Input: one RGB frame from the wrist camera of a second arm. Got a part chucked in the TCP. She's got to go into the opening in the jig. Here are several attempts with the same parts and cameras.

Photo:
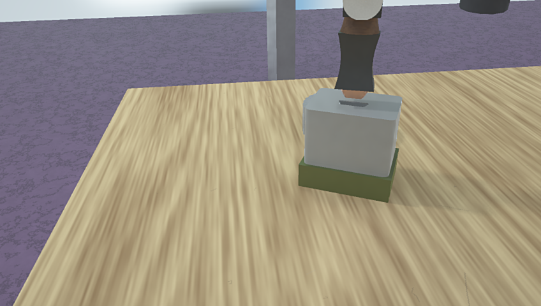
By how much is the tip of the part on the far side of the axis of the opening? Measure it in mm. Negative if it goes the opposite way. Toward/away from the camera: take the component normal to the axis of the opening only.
0
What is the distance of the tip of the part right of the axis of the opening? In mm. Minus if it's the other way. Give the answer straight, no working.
0
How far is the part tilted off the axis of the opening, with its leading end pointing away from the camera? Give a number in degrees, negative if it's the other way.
-4
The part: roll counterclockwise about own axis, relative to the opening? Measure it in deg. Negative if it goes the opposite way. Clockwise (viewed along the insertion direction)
7
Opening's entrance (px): (352,103)

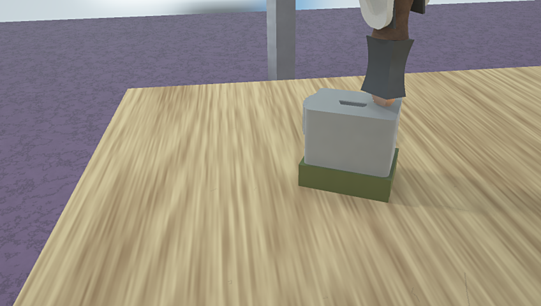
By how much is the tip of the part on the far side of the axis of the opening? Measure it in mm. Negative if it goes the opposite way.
-2
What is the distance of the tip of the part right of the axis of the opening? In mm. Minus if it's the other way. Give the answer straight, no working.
15
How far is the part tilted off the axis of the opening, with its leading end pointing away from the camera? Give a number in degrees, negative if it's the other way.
-6
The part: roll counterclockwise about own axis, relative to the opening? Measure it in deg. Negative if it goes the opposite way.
-41
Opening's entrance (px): (352,103)

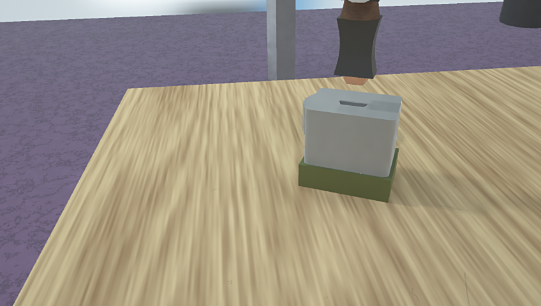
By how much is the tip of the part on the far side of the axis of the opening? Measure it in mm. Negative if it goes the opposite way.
0
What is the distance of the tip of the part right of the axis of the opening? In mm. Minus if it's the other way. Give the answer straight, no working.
0
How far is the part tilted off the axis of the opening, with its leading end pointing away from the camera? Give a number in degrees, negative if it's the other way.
0
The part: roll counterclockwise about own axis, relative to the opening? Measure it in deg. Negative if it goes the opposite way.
0
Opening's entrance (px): (352,103)

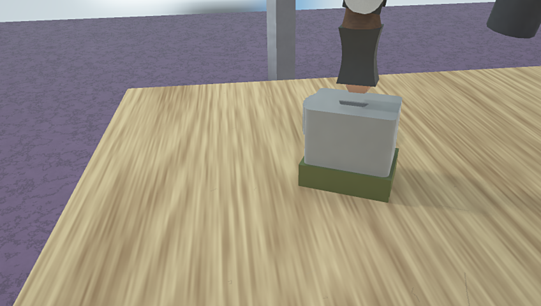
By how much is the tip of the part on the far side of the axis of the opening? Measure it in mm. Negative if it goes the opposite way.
0
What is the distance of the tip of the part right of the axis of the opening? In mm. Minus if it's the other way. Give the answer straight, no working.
2
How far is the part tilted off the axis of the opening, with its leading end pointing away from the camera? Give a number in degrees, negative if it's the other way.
-1
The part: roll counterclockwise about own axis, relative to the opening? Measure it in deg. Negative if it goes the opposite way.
0
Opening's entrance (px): (352,103)

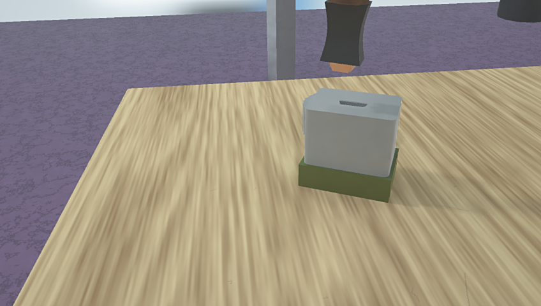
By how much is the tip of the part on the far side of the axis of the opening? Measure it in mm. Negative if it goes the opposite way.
-3
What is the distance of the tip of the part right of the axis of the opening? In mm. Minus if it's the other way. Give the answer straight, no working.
-8
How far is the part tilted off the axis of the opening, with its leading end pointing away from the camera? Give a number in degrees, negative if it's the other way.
1
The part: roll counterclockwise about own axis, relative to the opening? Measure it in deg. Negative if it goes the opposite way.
0
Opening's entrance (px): (352,103)

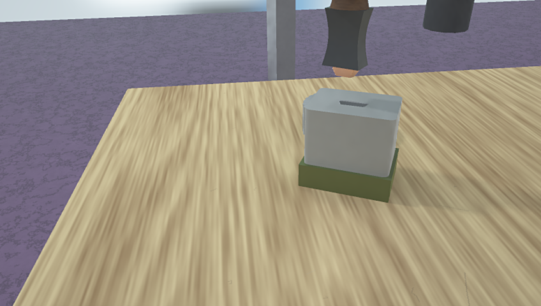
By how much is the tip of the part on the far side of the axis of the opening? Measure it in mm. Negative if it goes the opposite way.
1
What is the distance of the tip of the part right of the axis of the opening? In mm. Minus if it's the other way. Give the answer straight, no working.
-6
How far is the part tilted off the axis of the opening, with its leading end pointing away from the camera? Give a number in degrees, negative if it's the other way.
-3
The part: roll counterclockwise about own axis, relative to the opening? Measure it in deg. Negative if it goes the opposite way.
-12
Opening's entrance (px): (352,103)

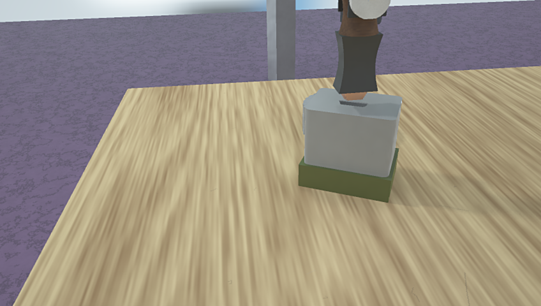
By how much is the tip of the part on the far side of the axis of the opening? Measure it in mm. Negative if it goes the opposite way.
-5
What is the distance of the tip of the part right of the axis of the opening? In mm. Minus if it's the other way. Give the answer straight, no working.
0
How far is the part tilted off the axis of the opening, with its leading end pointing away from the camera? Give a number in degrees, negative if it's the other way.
-1
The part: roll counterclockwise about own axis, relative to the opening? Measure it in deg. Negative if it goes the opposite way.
28
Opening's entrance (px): (352,103)

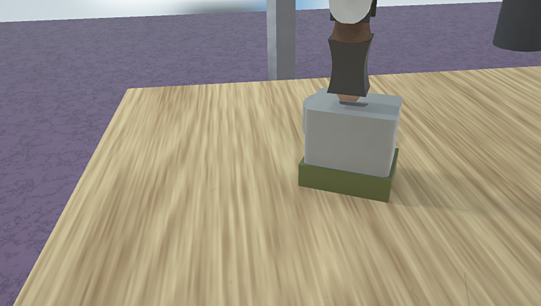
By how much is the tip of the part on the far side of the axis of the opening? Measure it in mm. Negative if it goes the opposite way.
-2
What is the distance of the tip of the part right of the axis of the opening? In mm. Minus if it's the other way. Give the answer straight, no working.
-3
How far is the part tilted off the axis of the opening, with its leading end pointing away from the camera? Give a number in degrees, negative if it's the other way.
5
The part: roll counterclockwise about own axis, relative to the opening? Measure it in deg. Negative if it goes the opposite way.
0
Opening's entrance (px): (352,103)
